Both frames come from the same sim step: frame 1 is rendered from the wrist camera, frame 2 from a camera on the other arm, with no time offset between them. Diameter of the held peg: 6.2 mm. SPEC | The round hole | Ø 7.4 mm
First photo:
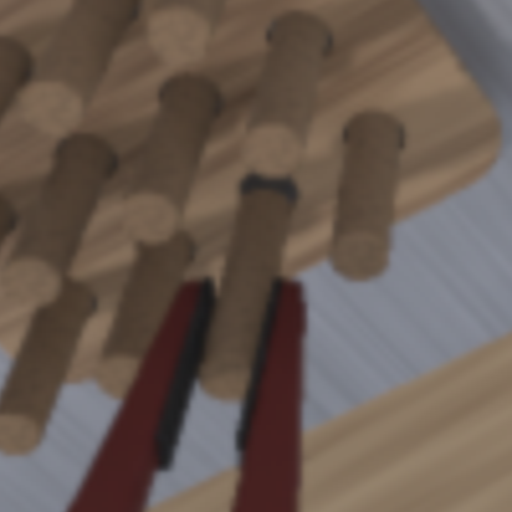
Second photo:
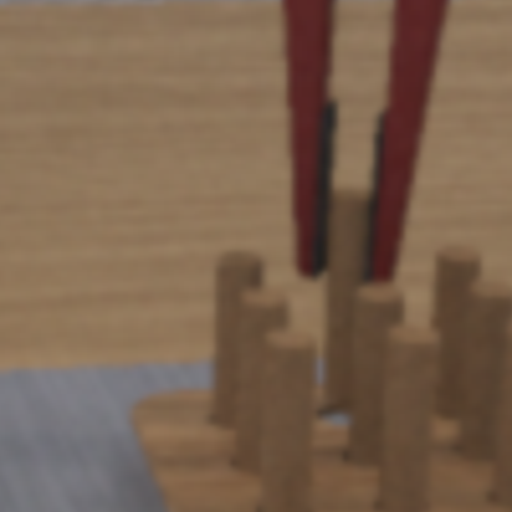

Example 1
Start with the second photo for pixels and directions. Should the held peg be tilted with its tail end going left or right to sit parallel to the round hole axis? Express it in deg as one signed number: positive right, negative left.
1

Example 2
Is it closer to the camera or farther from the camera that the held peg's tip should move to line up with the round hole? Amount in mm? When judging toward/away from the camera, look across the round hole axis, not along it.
0 mm
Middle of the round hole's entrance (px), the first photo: (267, 193)
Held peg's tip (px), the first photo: (265, 208)
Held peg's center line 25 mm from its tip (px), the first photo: (234, 351)
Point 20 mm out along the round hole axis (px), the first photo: (242, 301)
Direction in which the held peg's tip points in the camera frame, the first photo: [-0.03, -0.46, 0.89]
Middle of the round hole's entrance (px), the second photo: (342, 414)
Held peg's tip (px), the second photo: (344, 396)
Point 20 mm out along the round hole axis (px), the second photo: (349, 277)
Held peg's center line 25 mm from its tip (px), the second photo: (351, 222)
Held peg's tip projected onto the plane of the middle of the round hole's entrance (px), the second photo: (343, 413)
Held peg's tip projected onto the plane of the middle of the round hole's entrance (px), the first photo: (268, 196)

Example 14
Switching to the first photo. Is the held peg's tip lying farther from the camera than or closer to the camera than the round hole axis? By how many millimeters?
0 mm
